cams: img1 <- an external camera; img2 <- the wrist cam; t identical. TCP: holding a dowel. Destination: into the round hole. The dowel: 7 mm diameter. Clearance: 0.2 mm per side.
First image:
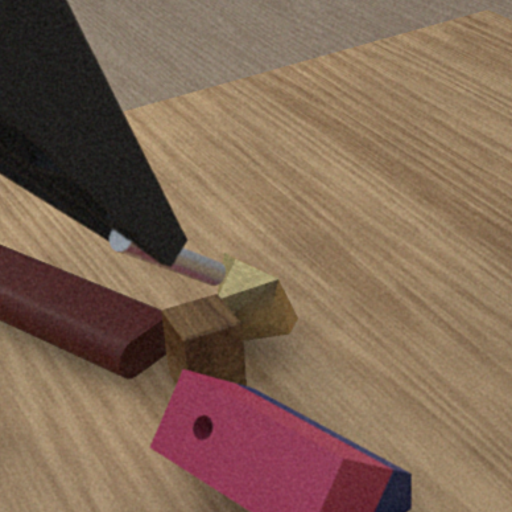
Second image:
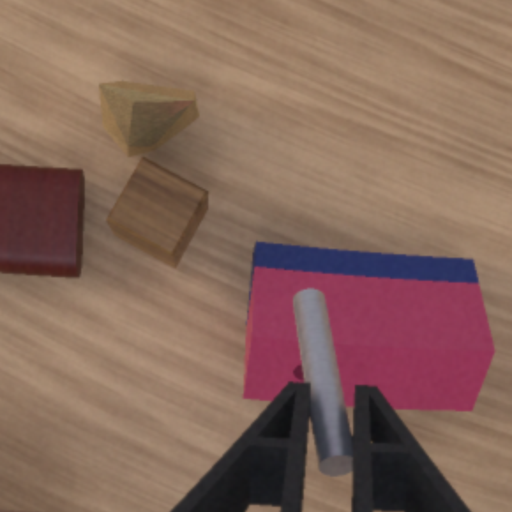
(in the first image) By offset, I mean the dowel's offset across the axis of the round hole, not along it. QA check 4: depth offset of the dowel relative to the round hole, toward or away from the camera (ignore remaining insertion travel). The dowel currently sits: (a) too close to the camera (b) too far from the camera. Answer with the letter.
a
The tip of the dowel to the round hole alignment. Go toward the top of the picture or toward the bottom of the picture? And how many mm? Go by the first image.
Down, 42.6 mm
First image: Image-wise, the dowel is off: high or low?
High
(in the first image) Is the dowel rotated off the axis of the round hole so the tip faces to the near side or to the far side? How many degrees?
Far side, 6°
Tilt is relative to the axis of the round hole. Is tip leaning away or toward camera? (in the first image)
away
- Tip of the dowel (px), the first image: (215, 273)
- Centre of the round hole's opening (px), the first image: (202, 427)
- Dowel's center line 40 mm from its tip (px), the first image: (131, 241)
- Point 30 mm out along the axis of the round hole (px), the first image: (135, 412)
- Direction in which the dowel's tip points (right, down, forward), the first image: [0.58, 0.17, 0.80]
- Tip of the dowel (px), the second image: (308, 300)
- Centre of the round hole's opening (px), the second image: (307, 372)
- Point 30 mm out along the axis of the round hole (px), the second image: (310, 464)
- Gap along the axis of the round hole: 15.7 mm
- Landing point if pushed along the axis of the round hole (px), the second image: (307, 252)
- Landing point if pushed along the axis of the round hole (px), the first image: (248, 285)
